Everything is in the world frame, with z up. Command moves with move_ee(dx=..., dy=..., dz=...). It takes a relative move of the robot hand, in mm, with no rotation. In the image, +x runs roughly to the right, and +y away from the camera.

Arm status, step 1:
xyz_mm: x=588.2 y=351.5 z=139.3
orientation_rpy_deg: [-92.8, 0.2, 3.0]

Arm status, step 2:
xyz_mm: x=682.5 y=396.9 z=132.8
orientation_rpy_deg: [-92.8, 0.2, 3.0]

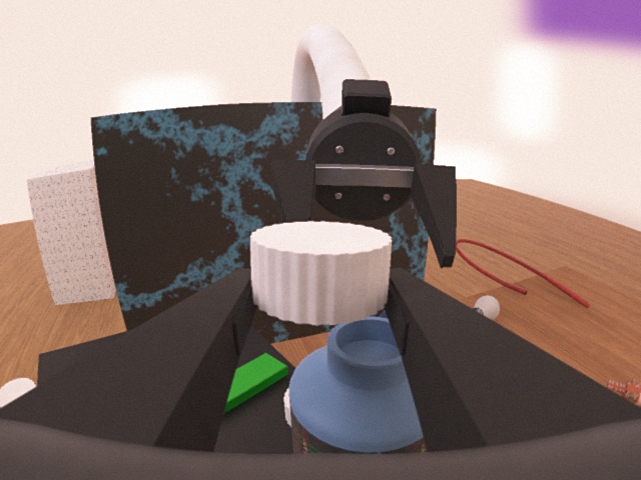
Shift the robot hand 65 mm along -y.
move_ee(dx=0.0, dy=-65.0, dz=0.0)

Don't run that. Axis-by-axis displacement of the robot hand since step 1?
x=94.3 y=45.4 z=-6.5

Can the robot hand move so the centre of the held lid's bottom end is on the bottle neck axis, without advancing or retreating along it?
move_ee(dx=17.0, dy=15.2, dz=0.0)
